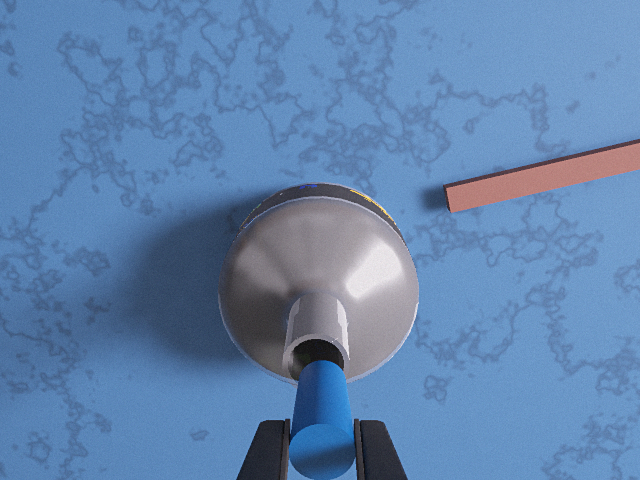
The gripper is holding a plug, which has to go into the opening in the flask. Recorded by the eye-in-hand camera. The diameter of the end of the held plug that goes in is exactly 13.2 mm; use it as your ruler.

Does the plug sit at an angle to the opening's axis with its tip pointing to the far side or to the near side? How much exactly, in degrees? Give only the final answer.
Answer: near side, 2 deg
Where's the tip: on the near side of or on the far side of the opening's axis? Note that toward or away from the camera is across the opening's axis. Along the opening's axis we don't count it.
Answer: far side
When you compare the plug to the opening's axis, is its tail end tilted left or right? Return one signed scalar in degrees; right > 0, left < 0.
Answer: 0
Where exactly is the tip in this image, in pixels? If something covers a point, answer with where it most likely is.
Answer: (322, 381)
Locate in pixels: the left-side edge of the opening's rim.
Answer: (287, 364)
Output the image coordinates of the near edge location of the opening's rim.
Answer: (316, 338)
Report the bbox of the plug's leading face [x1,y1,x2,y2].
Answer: [298, 360, 345, 401]
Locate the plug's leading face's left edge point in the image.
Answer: (298, 380)
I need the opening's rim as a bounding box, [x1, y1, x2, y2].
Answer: [287, 338, 344, 389]
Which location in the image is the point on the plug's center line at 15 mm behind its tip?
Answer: (322, 415)
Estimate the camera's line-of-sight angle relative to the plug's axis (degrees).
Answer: 31 deg
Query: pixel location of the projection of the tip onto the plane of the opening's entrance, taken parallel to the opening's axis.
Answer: (322, 378)
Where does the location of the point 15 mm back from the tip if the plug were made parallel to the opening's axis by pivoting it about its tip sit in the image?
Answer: (321, 413)
